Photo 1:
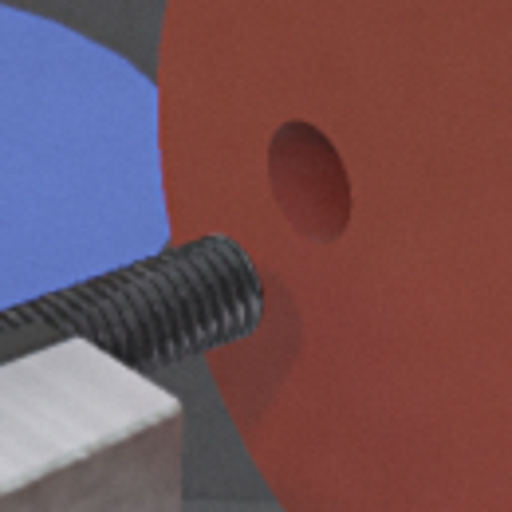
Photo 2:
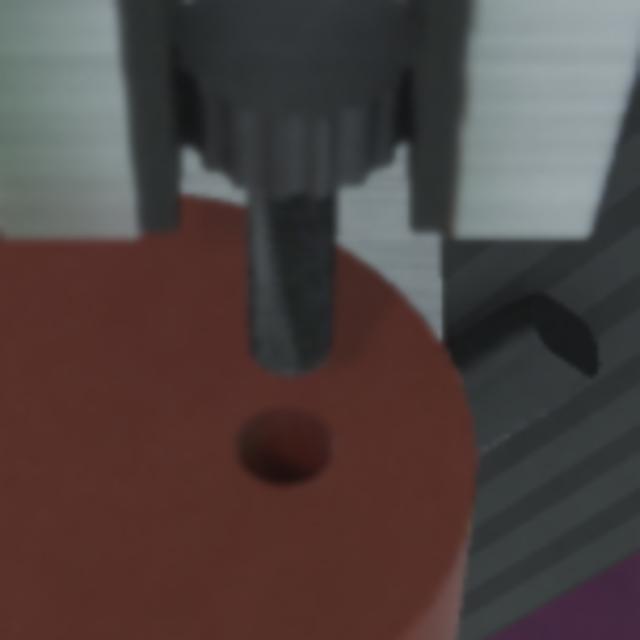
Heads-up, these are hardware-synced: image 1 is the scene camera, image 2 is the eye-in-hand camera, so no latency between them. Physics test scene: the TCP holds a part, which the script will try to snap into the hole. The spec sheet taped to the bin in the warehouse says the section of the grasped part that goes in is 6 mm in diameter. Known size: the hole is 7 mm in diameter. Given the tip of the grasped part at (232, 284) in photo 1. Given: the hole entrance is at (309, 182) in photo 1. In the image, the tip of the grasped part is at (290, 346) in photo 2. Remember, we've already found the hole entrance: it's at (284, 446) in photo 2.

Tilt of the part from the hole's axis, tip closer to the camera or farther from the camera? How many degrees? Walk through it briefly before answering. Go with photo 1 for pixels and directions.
If it were straight, the part would be seen about 55° from end-on
It's seen about 56° from end-on
Its back end leans 56 - 55 = 1° farther from the camera, so its tip points closer to the camera
So: 1° closer

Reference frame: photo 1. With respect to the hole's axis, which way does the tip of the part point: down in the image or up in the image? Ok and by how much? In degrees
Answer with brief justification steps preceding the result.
Tip at (232, 284)
10 mm back along its center line: (84, 337)
If it were straight, that would be at (86, 338)
The difference has a component of 1.3 px up in the image
At about 18.97 px/mm, that's 1.3 / 18.97 = 0.1 mm
Its back end leans asin(0.1 / 10) = 1° that way, so its tip points down in the image
So: 1° down

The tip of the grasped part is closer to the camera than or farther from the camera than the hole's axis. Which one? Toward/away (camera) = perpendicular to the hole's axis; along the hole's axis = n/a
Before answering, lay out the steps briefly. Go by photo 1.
Photo 1: tip at (232, 284), hole at (309, 182)
Photo 2: tip at (290, 346), hole at (284, 446)
Let g be the gap along the axis, d the offset away from photo 1's camera, and s the offset downward in photo 1
s ≈ 3.7 mm
In photo 1 it looks 5.8 mm out along the axis: 0.81 g + 0.59 d - 0.01 s = 5.8
In photo 2 it looks 0.4 mm across the axis (right is positive): 0.82 d - 0.58 s = 0.4
Solving: g = 4.9 mm, d = 3.1 mm
So: Farther

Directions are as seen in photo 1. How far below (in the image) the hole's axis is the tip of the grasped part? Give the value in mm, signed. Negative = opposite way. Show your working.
Tip at (232, 284), hole at (309, 182)
Gap along the axis ≈ 4.9 mm
Pushed straight in, it lands at (301, 258)
Its miss has a component of 68.8 px down in the image
Scale that way ≈ 18.39 px/mm
Offset = 68.8 / 18.39 = 3.7 mm
So: 3.7
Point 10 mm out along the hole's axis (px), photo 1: (165, 234)
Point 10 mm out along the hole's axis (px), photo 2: (284, 352)
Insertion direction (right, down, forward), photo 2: [0.00, 0.53, 0.85]
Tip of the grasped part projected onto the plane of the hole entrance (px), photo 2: (289, 392)
